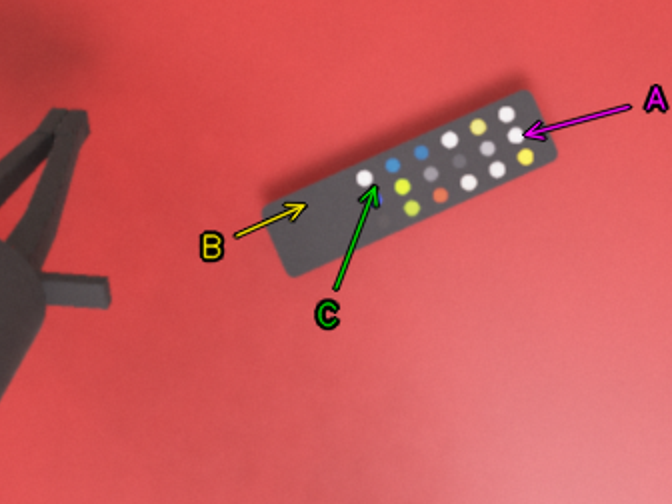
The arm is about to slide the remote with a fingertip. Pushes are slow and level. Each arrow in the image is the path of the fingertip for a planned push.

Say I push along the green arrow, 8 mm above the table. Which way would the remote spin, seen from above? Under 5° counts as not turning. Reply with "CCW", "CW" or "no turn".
CW
